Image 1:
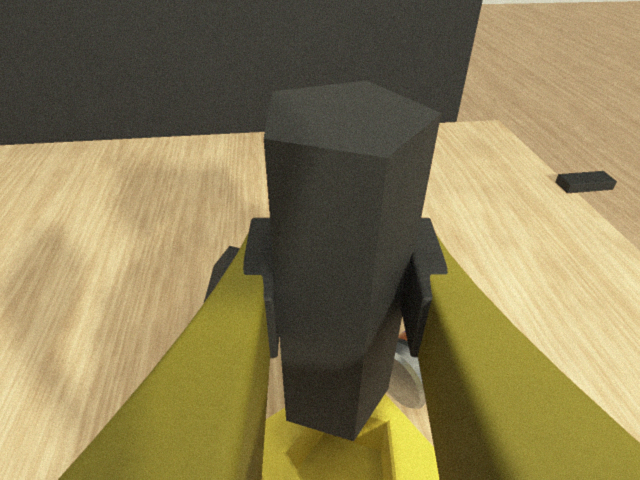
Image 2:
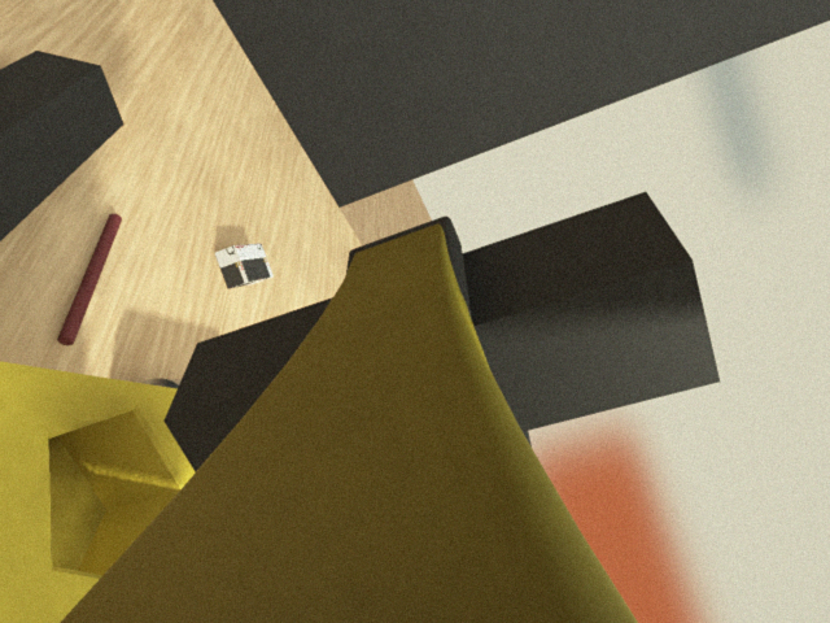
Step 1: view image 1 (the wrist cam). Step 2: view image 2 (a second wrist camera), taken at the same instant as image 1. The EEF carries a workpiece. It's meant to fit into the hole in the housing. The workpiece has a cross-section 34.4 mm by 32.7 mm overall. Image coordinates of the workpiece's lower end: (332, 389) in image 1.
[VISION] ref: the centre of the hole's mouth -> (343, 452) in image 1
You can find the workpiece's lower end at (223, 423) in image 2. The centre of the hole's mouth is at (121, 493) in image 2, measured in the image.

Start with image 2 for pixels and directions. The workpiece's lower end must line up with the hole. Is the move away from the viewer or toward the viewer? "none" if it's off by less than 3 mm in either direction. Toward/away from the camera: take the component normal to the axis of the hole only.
none
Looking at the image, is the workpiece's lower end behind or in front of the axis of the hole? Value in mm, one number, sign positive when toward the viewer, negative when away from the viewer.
-2.4
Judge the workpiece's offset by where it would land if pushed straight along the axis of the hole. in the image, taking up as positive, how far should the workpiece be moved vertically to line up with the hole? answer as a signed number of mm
-8.3 mm
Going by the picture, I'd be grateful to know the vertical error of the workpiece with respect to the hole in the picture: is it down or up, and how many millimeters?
Up, 8.3 mm
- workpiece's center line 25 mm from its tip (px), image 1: (335, 340)
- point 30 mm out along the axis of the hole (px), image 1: (347, 405)
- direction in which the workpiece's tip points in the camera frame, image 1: [-0.01, 0.77, 0.64]
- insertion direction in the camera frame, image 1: [-0.01, 0.78, 0.63]
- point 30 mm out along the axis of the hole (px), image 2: (238, 460)
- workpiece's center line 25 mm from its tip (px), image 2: (328, 392)
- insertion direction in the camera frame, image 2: [-0.93, 0.30, 0.23]
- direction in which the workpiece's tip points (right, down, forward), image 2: [-0.93, 0.30, 0.23]
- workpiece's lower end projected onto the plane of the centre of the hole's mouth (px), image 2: (121, 454)
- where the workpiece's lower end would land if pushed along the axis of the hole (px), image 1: (330, 431)
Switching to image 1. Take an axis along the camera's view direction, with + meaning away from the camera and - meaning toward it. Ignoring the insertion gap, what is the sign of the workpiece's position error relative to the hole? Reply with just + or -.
+
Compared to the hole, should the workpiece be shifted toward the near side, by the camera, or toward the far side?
Toward the near side, 7.0 mm.
